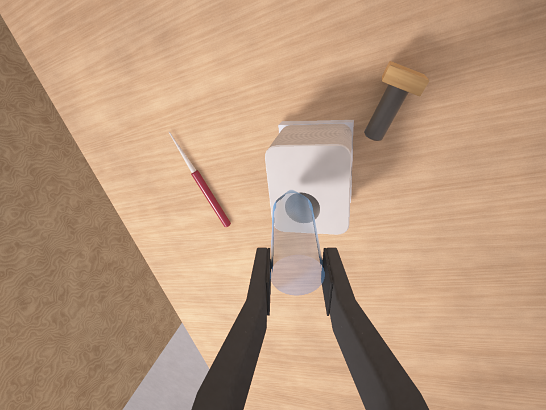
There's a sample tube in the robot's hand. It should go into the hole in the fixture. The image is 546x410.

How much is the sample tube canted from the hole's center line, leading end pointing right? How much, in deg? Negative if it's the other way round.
-12

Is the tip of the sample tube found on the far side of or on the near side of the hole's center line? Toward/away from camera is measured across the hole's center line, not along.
near side

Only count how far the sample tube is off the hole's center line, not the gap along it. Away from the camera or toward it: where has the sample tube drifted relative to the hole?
Toward it

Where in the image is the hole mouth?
[302, 208]

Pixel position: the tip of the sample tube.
[291, 193]

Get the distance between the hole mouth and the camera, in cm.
21.5 cm

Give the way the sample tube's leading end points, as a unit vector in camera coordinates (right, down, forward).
[0.02, -0.51, 0.86]

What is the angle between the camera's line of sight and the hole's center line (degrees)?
31°

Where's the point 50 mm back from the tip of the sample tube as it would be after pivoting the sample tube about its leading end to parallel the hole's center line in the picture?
[274, 237]

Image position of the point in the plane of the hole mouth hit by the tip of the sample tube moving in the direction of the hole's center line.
[293, 187]
